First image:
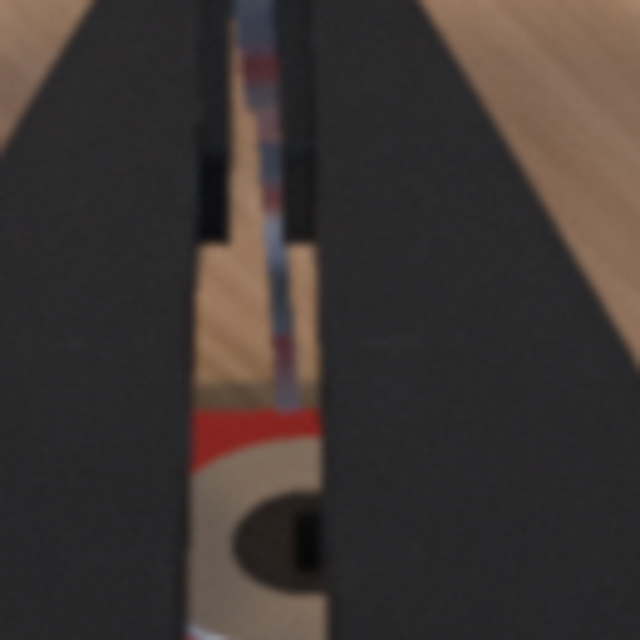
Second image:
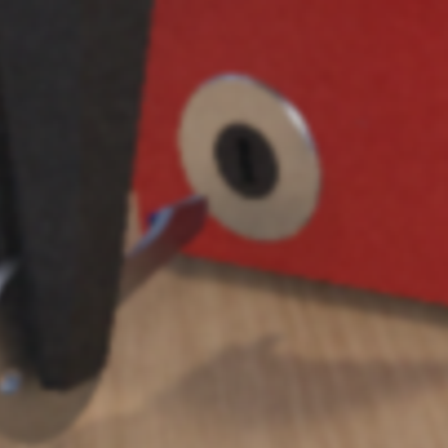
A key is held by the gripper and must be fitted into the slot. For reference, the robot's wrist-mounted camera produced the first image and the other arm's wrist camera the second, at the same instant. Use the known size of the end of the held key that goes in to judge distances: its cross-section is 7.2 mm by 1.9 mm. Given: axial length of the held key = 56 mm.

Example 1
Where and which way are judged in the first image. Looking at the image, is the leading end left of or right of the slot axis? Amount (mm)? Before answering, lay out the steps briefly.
Leading end at [288, 405], slot at [308, 541]
Gap along the axis ≈ 13.1 mm
Pushed straight in, it lands at [291, 529]
Its miss has a component of 16.0 px left
Scale that way ≈ 11.64 px/mm
Offset = 16.0 / 11.64 = 1.4 mm
=> 1.4 mm left
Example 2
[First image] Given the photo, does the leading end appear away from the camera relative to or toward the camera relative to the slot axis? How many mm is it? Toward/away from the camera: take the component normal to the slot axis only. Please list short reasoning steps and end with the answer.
The first image: leading end at [288, 405], slot at [308, 541]
The second image: leading end at [203, 200], slot at [246, 161]
Let g be the gap along the axis, d the offset away from the first image's camera, and s the offset to the right in the first image
s ≈ -1.4 mm
In the first image it looks 10.9 mm out along the axis: 0.76 g + 0.65 d = 10.9
In the second image it looks 2.0 mm across the axis (down is positive): 0.87 d - 0.49 s = 2.0
Solving: g = 13.1 mm, d = 1.5 mm
=> 1.5 mm away
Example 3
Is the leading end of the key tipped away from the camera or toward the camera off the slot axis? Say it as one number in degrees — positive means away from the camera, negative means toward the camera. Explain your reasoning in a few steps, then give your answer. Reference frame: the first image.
If it were straight, the key would be seen about 52° from end-on
It's seen about 60° from end-on
Its back end leans 60 - 52 = 8° away from the camera, so its leading end points toward the camera
=> -8
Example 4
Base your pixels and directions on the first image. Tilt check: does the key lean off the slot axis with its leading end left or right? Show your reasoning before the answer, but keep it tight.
Leading end at [288, 405]
30 mm back along its center line: [264, 72]
If it were straight, that would be at [280, 95]
The difference has a component of 16.5 px left
At about 12.48 px/mm, that's 16.5 / 12.48 = 1.3 mm
Its back end leans asin(1.3 / 30) = 2° that way, so its leading end points right
=> right
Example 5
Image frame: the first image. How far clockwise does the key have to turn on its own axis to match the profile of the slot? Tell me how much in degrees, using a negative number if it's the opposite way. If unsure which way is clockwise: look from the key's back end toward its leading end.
0
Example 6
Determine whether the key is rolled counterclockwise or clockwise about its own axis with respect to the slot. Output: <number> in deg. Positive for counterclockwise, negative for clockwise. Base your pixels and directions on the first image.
0
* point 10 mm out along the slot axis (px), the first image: [306, 446]
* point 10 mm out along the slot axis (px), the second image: [207, 183]
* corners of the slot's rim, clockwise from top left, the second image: [236, 137], [249, 139], [255, 185], [242, 183]
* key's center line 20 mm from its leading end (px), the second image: [128, 267]
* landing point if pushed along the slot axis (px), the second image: [253, 171]
